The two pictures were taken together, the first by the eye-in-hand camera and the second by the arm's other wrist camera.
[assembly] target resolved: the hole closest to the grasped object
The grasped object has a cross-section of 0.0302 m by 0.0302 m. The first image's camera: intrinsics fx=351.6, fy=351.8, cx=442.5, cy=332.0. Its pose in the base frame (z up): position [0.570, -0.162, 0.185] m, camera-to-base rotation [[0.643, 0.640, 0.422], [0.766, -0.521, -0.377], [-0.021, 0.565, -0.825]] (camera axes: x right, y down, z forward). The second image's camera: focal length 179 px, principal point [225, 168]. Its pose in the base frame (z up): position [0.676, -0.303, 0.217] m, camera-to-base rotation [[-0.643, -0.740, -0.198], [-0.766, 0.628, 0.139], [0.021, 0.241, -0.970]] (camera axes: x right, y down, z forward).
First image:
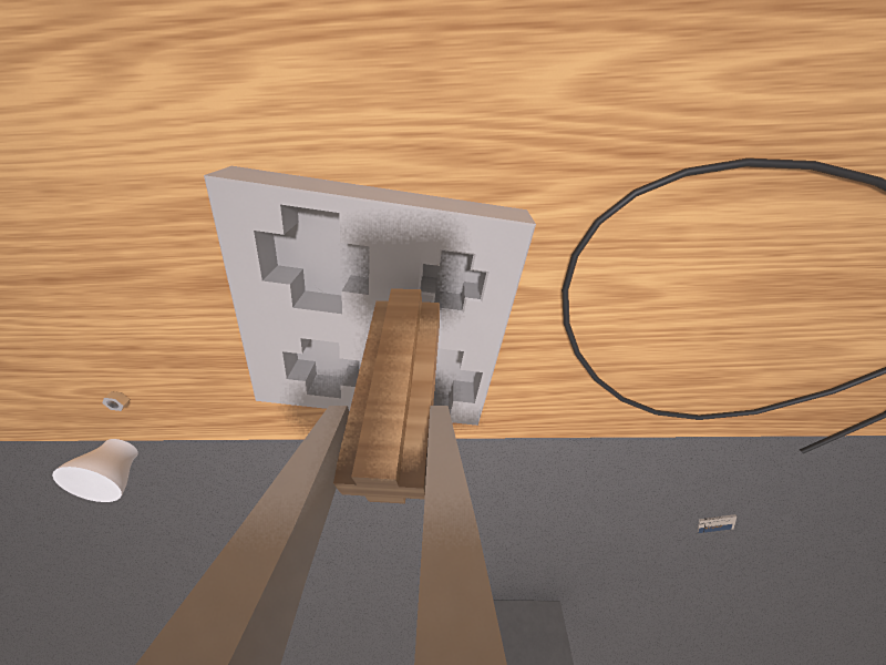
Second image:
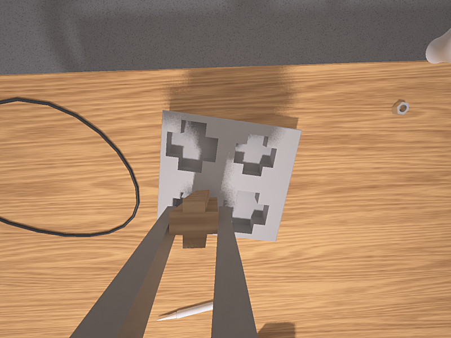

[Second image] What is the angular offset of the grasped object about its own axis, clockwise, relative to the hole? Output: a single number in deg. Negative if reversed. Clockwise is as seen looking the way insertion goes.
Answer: -8

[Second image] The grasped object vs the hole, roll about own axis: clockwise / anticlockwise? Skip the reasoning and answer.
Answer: Anticlockwise

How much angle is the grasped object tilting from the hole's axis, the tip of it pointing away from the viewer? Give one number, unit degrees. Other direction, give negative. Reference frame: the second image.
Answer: +16

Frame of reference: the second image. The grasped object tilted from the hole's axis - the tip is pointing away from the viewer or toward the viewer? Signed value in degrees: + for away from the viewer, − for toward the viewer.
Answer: +16

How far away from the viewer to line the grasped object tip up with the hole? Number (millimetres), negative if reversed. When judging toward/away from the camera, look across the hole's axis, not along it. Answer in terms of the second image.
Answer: +15
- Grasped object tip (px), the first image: [408, 311]
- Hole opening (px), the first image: [452, 282]
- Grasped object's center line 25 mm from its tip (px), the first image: [402, 353]
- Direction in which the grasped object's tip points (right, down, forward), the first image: [0.05, -0.78, 0.63]
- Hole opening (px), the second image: [186, 206]
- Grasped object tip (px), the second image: [203, 203]
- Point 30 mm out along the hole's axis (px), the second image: [180, 219]
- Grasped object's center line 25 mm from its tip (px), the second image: [201, 207]
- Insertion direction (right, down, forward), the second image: [-0.02, -0.24, 0.97]
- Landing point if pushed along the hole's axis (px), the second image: [204, 198]
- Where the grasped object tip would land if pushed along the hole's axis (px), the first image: [411, 297]

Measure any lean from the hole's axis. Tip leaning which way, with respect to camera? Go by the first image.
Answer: Toward the camera.
